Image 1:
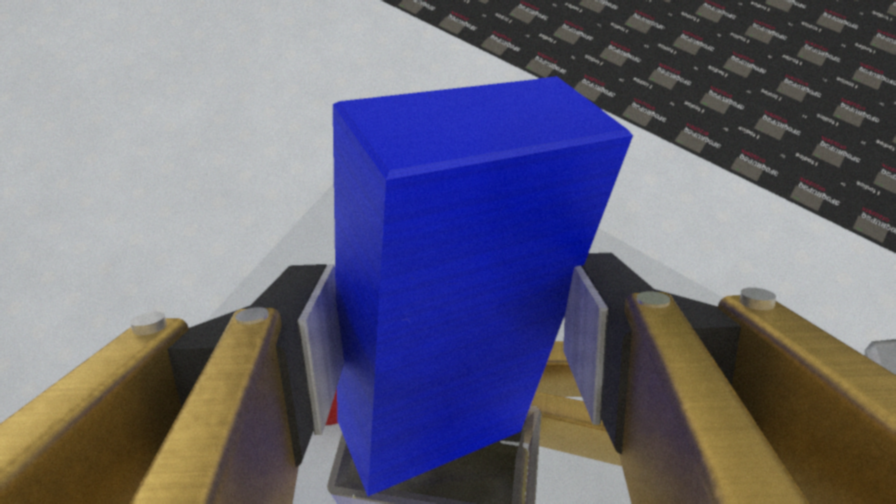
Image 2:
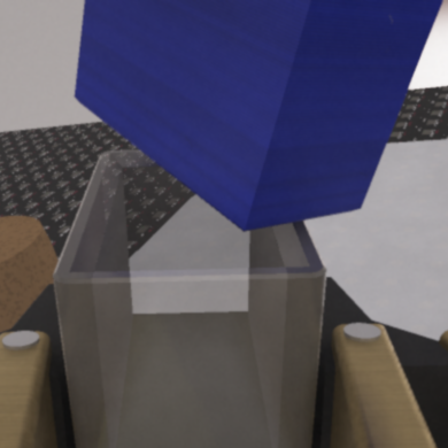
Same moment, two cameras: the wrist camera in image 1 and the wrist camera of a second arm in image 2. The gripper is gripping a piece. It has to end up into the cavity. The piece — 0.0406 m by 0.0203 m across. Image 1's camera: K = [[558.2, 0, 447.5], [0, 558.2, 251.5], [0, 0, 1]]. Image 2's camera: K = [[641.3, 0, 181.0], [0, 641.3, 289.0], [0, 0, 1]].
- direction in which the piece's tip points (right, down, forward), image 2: [-0.20, 0.81, 0.55]
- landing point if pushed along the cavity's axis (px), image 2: (206, 190)
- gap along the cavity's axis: 0.54 cm
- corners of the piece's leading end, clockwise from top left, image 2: (80, 103), (180, 101), (350, 211), (243, 231)
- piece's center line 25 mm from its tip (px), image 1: (441, 366)
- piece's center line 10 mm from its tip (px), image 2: (222, 83)

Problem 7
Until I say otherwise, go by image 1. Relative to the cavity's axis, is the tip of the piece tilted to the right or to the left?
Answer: left
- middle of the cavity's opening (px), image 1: (437, 447)
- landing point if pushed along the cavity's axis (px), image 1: (431, 435)

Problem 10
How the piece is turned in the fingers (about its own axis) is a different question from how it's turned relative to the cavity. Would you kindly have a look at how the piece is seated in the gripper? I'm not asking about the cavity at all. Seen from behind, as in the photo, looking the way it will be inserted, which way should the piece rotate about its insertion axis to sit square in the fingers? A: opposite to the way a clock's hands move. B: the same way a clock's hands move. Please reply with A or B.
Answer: B

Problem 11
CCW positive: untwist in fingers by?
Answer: -26°
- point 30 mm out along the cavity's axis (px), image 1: (433, 401)
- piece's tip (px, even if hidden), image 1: (430, 428)

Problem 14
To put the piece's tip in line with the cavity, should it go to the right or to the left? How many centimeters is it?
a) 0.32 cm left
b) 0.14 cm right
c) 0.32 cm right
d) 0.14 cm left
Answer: b

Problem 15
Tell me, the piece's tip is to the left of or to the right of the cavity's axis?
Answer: left
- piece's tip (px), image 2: (205, 153)

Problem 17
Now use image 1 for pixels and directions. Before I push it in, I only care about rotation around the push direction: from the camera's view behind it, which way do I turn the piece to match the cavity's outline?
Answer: Clockwise

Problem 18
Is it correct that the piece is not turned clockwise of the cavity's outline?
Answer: Yes

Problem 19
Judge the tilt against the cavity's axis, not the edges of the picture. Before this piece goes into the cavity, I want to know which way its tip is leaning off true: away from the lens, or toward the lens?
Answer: Toward the lens

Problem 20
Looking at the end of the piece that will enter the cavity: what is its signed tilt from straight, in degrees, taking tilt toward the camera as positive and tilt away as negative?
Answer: 11°

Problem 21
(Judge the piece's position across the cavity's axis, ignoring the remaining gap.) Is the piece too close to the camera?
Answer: No.
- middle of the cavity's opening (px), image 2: (187, 196)
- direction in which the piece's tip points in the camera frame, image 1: [-0.12, 0.75, 0.65]
